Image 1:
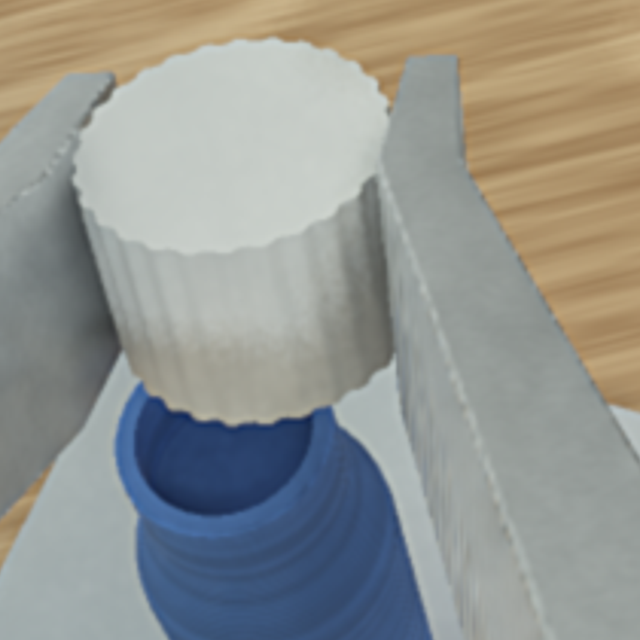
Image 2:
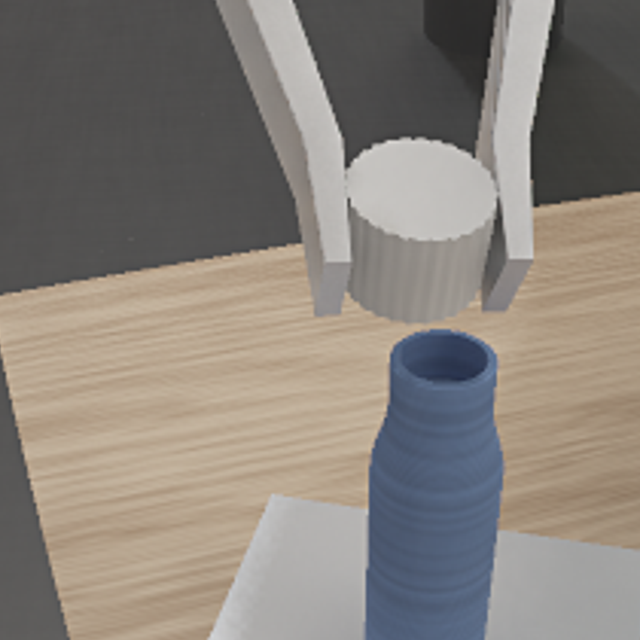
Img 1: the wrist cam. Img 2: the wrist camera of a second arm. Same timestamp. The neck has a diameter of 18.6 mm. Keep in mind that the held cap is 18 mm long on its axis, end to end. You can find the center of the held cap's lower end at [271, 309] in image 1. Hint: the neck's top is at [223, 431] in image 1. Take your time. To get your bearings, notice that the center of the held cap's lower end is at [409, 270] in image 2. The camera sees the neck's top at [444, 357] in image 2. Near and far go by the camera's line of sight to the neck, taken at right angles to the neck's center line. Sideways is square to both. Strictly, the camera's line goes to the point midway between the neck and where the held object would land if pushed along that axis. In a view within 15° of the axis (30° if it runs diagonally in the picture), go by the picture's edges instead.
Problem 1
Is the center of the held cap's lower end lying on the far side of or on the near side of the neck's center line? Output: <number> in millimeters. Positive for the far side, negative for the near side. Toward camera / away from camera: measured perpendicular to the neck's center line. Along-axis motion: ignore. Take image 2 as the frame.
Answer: -3
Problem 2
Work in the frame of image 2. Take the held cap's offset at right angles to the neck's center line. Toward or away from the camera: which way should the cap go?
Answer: Away from the camera
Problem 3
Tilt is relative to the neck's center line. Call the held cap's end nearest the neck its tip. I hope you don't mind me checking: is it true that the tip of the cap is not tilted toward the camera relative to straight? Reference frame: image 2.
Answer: Yes
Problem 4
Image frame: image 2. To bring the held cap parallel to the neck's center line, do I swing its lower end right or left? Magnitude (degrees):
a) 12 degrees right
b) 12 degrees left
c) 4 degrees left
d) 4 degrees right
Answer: d
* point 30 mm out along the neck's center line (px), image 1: [151, 259]
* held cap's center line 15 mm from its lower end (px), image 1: [239, 169]
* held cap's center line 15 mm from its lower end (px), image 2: [419, 201]
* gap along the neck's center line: 18 mm
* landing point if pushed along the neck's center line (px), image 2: [405, 365]
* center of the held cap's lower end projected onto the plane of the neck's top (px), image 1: [305, 409]
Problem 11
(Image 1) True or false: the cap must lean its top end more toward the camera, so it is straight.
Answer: True
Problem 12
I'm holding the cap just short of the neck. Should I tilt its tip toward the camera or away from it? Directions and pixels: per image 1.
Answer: Away from the camera.
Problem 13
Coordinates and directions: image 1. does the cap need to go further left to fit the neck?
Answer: yes
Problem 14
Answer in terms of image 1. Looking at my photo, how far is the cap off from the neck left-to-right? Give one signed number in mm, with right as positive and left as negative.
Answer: +7 mm
